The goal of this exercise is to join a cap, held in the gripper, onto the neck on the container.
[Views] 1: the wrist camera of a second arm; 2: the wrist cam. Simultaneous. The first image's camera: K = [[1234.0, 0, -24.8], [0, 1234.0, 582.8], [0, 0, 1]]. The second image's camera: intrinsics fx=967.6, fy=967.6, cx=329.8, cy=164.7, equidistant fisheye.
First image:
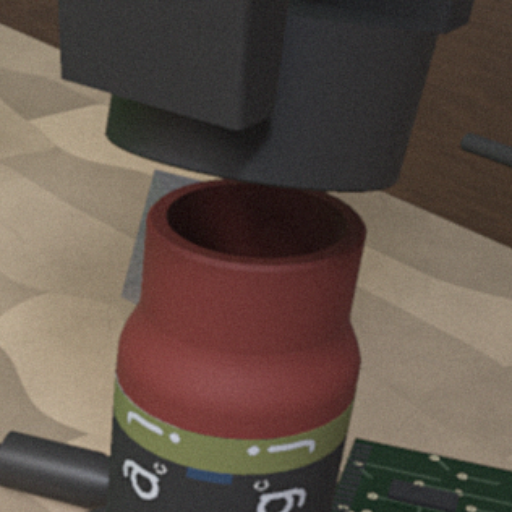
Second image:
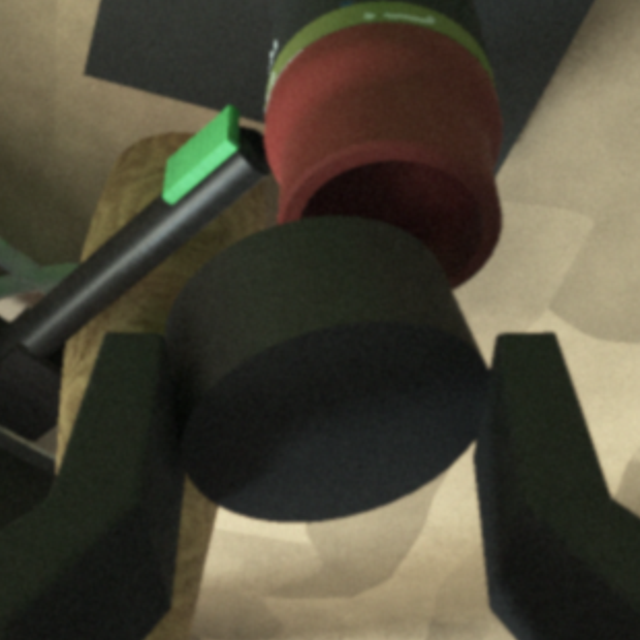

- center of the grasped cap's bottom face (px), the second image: (308, 327)
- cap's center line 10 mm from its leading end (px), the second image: (329, 395)
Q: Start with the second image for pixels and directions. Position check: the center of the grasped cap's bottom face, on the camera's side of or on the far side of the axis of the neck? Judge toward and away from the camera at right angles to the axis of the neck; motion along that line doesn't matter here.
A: far side
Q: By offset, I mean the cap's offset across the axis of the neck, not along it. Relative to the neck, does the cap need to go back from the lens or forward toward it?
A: Forward toward the lens, 3.5 mm.
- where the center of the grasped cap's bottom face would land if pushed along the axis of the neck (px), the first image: (236, 253)
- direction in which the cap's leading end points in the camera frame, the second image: [-0.23, -0.58, 0.78]
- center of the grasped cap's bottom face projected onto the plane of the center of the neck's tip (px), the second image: (310, 256)
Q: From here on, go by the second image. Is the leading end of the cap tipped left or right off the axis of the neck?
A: left
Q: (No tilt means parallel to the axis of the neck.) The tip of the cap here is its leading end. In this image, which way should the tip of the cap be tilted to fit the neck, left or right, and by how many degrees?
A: Right, 13.2 degrees
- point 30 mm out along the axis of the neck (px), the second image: (404, 449)
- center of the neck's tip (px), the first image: (255, 218)
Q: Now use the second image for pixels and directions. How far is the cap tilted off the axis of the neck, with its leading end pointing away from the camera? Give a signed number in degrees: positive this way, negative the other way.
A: 1.4
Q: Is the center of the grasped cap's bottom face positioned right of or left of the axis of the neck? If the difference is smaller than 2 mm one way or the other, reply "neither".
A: left
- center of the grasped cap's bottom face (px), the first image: (248, 157)
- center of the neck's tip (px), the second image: (390, 233)
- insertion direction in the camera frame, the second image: [0.00, -0.62, 0.78]
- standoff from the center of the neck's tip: 11.1 mm
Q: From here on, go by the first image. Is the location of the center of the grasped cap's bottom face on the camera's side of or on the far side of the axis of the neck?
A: camera's side
